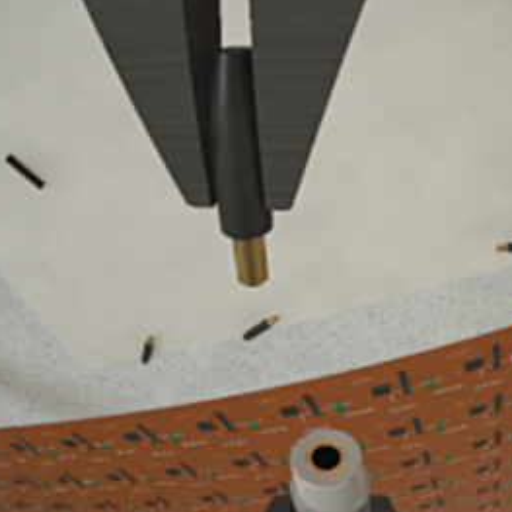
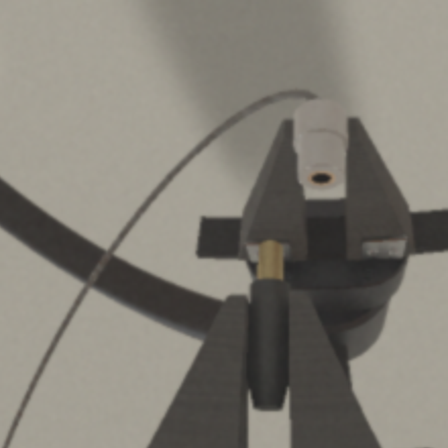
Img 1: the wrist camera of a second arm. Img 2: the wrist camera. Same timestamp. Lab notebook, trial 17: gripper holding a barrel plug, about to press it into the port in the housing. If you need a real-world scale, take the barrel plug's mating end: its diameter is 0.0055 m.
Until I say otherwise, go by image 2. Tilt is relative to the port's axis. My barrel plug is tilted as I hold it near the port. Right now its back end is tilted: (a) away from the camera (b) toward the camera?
b
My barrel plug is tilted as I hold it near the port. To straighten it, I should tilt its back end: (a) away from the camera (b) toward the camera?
a
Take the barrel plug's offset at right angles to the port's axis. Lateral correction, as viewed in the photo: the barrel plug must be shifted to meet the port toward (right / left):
Right
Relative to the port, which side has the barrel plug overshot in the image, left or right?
Left
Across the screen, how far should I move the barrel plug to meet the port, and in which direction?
13 mm to the right
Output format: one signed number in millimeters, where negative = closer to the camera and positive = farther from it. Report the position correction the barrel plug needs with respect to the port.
16
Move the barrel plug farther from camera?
Yes
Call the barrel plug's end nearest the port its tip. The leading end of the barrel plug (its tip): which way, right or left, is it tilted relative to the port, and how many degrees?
Left, 1.5°
